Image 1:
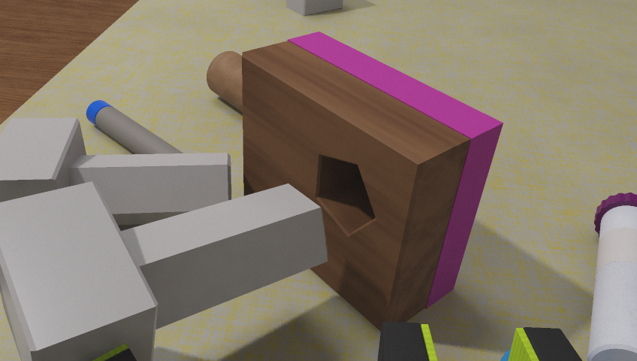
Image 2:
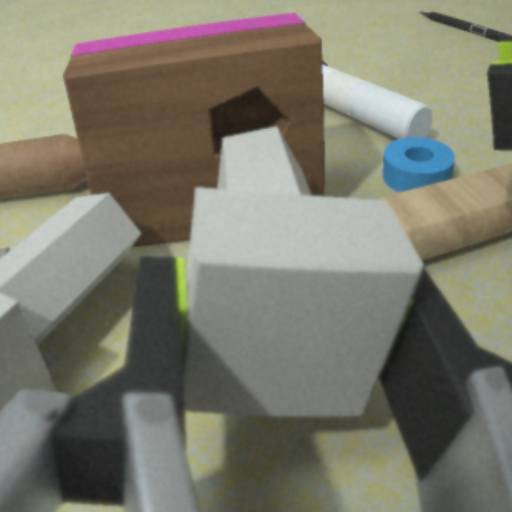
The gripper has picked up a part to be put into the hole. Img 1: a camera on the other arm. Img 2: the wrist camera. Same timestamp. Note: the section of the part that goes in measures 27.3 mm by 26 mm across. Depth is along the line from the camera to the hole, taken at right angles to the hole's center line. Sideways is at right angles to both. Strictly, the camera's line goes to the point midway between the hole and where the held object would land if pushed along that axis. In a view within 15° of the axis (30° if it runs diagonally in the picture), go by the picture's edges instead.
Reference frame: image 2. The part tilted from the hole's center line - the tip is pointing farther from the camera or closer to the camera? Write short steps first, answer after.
If it were straight, the part would be seen about 31° from end-on
It's seen about 25° from end-on
Its rear end leans 31 - 25 = 6° closer to the camera, so its tip points farther from the camera
Answer: farther
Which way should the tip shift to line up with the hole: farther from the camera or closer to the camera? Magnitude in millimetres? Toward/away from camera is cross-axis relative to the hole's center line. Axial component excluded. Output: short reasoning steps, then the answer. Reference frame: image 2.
Image 2: tip at (256, 164), hole at (247, 128)
Image 1: tip at (305, 226), hole at (342, 194)
Let g be the gap along the axis, d the offset away from image 2's camera, and s the offset to the right in image 2
s ≈ -1.3 mm
In image 2 it looks 11.7 mm out along the axis: 0.45 g + 0.89 d + 0.01 s = 11.7
In image 1 it looks 14.7 mm out along the axis: 0.81 g + 0.32 d - 0.48 s = 14.7
Solving: g = 15.2 mm, d = 5.5 mm
Answer: 5.5 mm closer
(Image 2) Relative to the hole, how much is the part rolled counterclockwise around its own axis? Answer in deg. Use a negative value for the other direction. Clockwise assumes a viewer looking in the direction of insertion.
-12
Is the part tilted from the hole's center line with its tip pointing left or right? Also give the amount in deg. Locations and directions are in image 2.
3° right
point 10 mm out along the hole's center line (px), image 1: (318, 206)
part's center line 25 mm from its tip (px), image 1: (234, 250)
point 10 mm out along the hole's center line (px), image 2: (252, 141)
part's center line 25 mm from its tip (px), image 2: (264, 202)
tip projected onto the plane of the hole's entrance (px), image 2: (248, 142)
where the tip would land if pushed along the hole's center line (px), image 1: (340, 208)
